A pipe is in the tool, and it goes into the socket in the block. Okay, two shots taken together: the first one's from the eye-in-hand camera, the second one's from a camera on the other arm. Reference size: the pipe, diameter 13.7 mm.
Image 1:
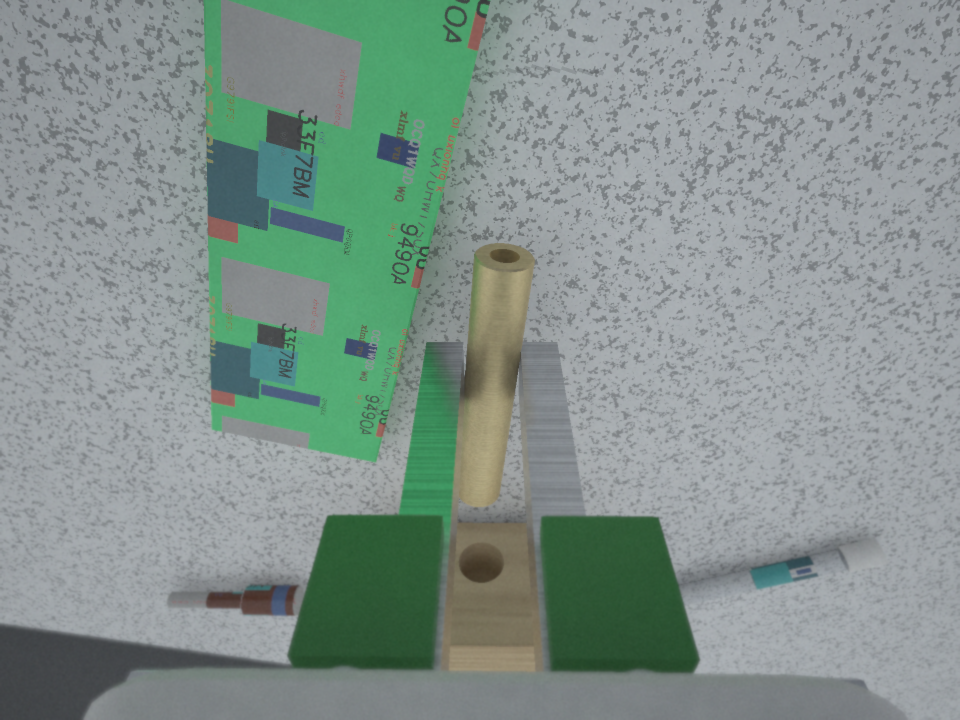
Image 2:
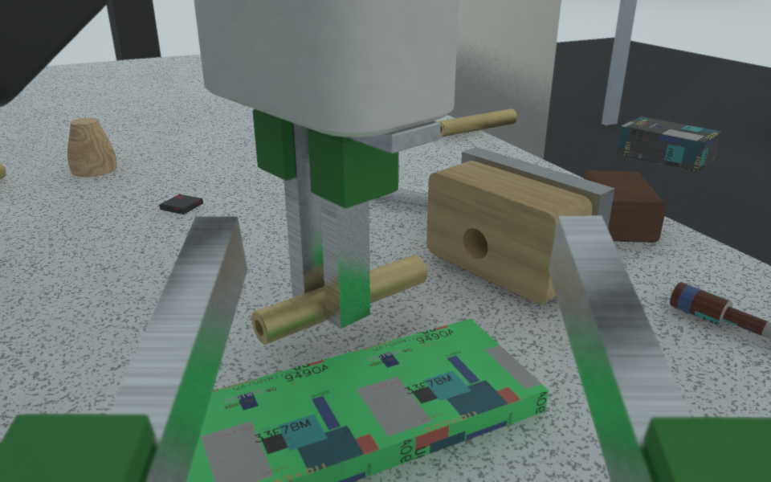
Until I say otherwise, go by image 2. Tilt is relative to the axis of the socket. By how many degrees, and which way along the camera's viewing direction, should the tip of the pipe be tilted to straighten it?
4° away from the camera
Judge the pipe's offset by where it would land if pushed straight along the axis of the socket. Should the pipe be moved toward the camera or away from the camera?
away from the camera
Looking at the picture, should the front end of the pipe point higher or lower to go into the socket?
higher
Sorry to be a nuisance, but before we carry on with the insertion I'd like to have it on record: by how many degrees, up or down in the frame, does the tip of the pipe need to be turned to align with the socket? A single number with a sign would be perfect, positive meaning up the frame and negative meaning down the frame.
+3°
